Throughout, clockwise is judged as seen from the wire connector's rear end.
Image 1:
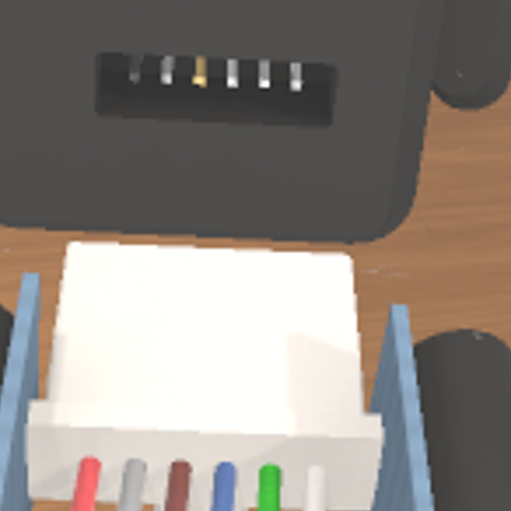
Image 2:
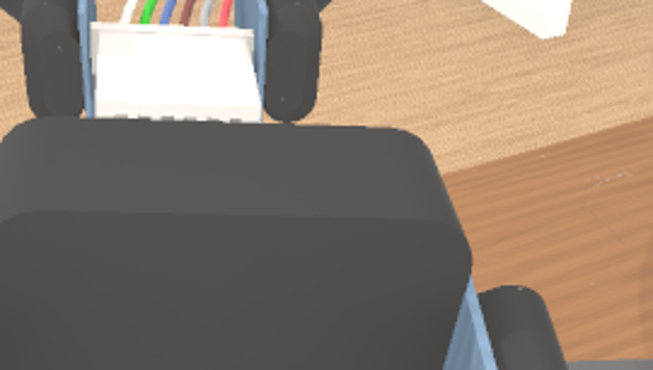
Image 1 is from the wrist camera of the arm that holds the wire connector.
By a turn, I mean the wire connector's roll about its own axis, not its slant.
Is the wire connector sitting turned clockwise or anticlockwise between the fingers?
Anticlockwise
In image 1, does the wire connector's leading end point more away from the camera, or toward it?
Away
